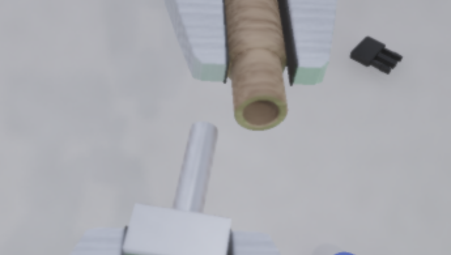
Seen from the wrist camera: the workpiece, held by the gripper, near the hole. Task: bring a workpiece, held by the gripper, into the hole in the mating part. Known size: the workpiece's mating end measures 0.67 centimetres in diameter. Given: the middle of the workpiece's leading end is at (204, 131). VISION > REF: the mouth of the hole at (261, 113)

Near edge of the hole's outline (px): (260, 100)
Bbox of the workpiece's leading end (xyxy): [190, 121, 218, 141]
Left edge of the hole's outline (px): (242, 115)
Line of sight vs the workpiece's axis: 49°
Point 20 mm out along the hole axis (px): (268, 181)
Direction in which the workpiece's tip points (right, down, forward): [0.17, -0.81, 0.56]
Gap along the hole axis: 5.5 mm
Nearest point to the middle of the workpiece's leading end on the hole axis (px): (263, 131)
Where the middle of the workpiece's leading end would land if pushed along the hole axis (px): (203, 113)

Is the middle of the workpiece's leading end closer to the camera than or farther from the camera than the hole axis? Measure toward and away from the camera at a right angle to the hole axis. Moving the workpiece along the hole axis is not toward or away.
Closer

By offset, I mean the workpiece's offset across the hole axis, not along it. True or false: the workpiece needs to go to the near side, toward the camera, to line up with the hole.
False

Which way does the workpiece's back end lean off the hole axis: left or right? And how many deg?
Left, 11°

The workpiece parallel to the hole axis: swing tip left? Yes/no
Yes
